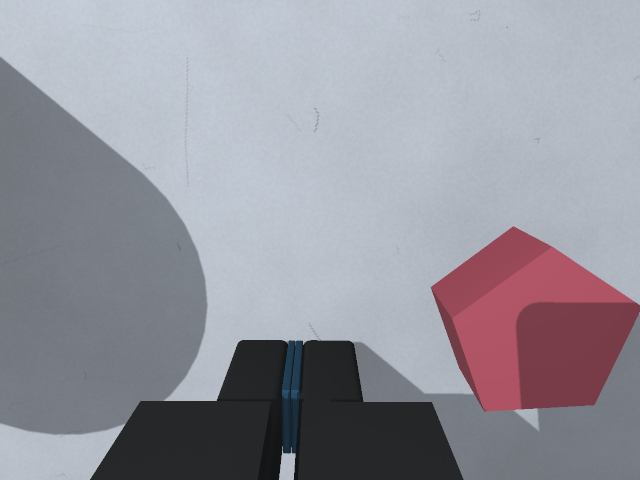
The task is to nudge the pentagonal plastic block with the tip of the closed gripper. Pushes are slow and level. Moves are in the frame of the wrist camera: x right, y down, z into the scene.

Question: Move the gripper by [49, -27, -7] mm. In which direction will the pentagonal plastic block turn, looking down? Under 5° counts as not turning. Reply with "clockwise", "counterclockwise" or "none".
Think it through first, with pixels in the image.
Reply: The push goes from [296, 366] to [496, 263].
In the image, it goes mostly right.
The center of mass is at [525, 321]. Projected to the push's height, it's at [517, 314].
The push's line passes above the center of mass.
Pushing right, above the center of mass, turns it clockwise.
Answer: clockwise

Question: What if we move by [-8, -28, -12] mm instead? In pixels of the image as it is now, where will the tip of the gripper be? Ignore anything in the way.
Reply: [259, 259]
